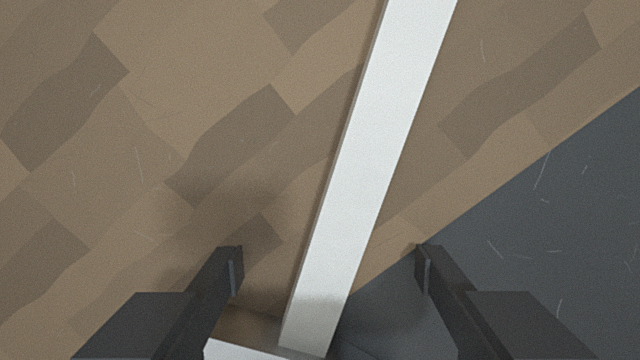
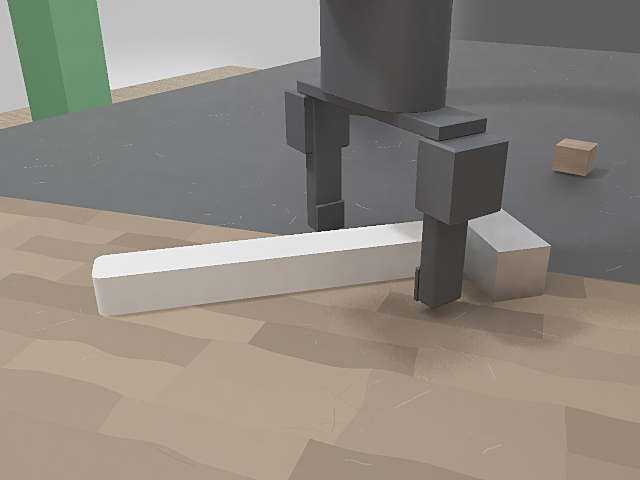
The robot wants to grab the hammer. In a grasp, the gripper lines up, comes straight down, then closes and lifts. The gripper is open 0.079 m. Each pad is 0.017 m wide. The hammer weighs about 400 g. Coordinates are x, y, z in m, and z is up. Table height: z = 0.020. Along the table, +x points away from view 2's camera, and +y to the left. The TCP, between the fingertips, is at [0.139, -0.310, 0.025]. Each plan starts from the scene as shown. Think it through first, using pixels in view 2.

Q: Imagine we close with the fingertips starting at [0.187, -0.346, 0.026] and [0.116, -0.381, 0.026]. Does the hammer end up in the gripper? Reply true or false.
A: Open fingertips: [432, 218] and [536, 279]
Their height above the table: 0.006 m
Way in: a finger hits the hammer at [528, 247].
Answer: false

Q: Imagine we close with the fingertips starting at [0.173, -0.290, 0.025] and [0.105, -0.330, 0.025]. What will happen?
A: Open fingertips: [331, 231] and [428, 294]
Their height above the table: 0.005 m
Way in: clear.
The fingers overlap it by 0.013 m from their tips.
Width at the pads: 0.028 m
Once gripped, the pads press on it head-on.
Weight: about 400 g
Center of mass: [461, 240], 0.042 m horizontally from the middle of where it's gripped
The pads can hold that.
Answer: It's held firmly, and lifts cleanly.
